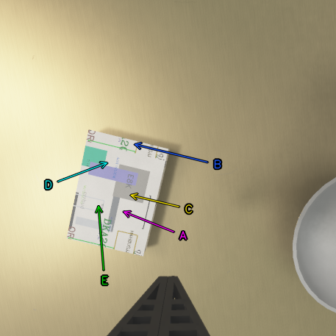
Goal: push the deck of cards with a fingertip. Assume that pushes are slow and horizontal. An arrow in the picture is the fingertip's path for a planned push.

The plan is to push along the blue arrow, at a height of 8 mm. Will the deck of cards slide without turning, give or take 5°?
No.
